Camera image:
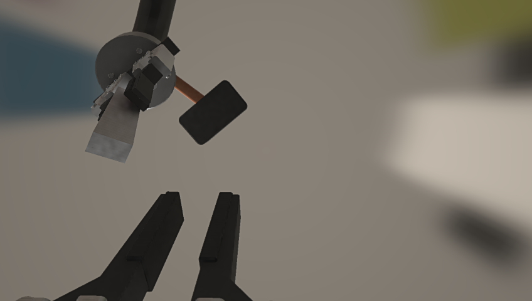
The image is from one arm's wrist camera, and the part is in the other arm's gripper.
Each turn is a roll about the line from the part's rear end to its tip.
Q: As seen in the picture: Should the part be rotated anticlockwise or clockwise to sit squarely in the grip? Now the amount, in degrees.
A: 22° clockwise
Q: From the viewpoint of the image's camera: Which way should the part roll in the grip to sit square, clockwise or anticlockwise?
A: clockwise
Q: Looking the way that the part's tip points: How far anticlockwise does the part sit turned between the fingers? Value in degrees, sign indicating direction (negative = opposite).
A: -22
